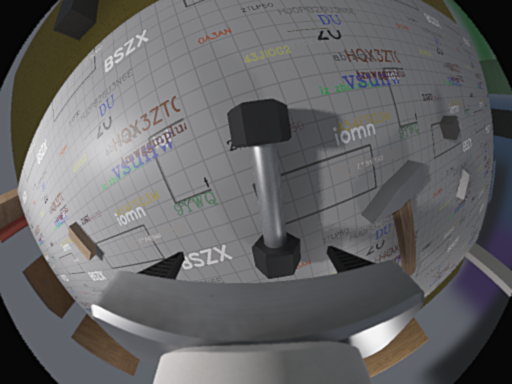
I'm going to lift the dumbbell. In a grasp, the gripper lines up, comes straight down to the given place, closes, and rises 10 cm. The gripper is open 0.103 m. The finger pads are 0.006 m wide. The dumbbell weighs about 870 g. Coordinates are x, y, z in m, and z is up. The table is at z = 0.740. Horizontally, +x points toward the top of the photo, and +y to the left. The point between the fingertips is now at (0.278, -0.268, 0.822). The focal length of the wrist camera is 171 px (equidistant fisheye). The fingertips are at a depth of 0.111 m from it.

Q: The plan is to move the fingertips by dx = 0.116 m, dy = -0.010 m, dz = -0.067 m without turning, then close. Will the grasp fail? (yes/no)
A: yes

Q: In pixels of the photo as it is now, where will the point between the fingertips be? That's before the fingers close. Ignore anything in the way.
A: (264, 97)

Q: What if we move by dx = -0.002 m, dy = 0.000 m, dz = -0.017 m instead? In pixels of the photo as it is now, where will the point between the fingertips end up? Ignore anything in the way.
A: (254, 244)

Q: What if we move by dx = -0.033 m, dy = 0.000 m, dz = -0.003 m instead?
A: (255, 284)
